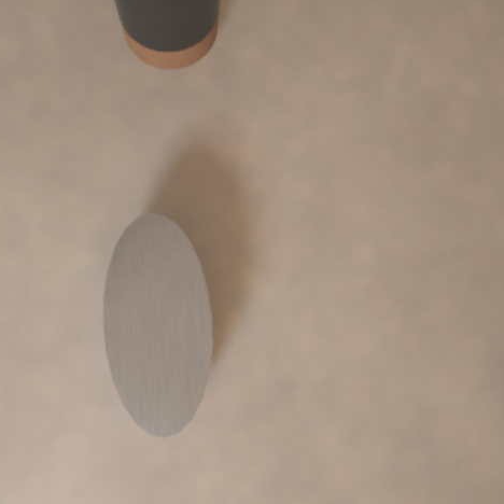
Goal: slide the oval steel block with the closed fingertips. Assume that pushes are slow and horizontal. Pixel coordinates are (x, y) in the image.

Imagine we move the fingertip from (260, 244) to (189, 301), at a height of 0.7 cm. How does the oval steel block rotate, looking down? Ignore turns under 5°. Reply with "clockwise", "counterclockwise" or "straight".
straight
